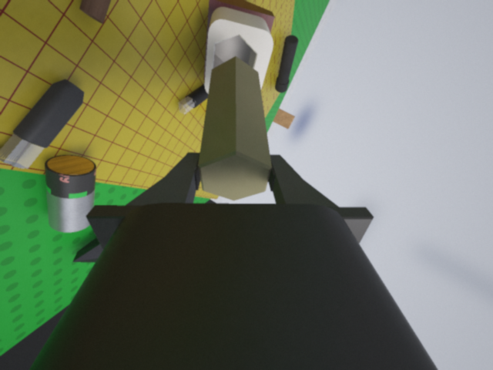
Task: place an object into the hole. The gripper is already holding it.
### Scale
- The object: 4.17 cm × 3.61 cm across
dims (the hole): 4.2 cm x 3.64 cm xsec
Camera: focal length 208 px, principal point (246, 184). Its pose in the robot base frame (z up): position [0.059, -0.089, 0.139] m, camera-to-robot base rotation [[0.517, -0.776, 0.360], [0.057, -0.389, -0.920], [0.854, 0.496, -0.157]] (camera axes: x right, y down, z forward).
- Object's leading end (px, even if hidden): (234, 83)
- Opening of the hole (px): (234, 62)
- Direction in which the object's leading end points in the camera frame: [-0.03, -0.80, 0.60]
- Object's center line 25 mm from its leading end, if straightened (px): (235, 99)
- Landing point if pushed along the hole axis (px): (234, 66)
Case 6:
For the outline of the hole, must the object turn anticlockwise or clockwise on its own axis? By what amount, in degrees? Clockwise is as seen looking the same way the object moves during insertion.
9° clockwise
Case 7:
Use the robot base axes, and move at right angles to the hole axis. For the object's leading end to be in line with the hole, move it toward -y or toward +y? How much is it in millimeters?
3 mm +y
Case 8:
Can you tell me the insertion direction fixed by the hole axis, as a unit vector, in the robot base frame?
[0.80, -0.27, -0.53]
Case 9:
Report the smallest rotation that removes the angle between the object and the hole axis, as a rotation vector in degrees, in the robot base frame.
[-1, 1, -2]
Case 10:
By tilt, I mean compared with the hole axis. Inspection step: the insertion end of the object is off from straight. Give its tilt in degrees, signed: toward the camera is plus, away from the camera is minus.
2°
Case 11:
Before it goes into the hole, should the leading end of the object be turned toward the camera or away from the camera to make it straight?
away
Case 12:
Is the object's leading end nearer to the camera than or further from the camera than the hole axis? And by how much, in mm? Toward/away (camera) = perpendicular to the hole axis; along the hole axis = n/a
3 mm further
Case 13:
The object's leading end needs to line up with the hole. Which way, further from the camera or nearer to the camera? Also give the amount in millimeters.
3 mm nearer
